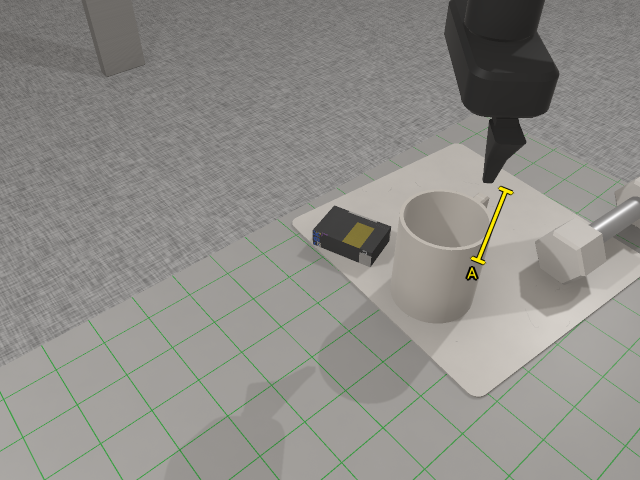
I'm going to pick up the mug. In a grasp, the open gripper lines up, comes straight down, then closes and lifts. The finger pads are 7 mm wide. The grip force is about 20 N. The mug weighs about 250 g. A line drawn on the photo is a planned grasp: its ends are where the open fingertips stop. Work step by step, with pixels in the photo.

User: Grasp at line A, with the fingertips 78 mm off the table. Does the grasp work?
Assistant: Open fingertips: [478, 260] and [505, 190]
Way in: a finger hits the mug at [480, 244].
Answer: No
